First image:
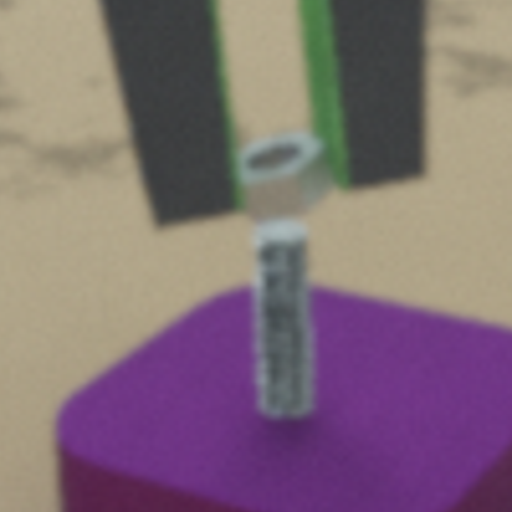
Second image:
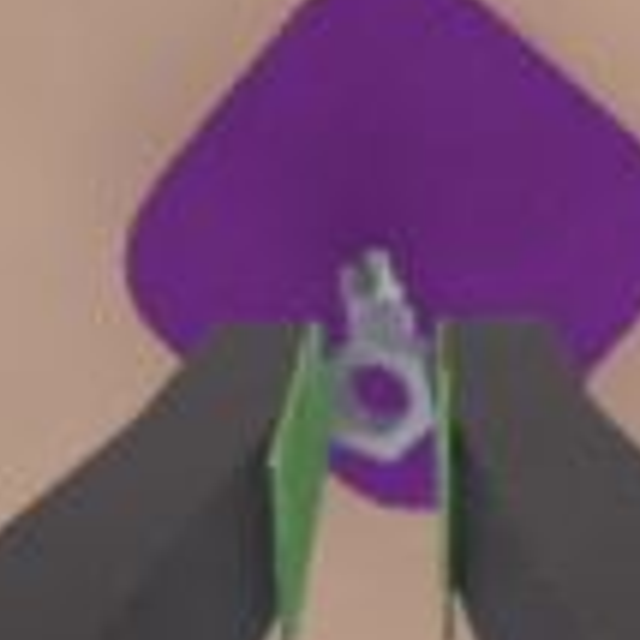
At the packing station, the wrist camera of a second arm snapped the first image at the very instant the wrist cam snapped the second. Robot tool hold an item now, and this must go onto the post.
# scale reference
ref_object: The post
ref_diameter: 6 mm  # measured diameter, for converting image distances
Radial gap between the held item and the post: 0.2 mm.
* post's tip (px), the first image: [280, 230]
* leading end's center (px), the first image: [287, 199]
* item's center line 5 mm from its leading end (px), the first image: [274, 157]
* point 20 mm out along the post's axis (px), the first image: [275, 53]
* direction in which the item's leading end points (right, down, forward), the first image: [0.27, 0.92, 0.29]
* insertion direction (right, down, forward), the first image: [0.03, 0.97, 0.23]
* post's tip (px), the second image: [380, 328]
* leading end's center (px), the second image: [386, 381]
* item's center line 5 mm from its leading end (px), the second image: [374, 399]
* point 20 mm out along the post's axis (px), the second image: [394, 391]
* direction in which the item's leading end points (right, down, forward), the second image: [0.12, -0.31, 0.94]
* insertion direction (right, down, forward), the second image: [-0.14, -0.29, 0.95]
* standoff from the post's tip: 5.0 mm
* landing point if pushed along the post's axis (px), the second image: [383, 366]
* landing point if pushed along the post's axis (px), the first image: [288, 243]

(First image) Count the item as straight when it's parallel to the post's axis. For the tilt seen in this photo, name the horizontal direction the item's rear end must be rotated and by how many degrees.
Right, 14°

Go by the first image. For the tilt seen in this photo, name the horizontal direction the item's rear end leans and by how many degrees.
Left, 14°

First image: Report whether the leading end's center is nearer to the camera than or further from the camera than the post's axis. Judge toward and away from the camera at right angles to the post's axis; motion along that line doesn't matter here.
nearer

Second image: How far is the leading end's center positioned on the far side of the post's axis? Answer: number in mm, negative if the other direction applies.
3.6

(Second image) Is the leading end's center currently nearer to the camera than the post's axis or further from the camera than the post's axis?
further
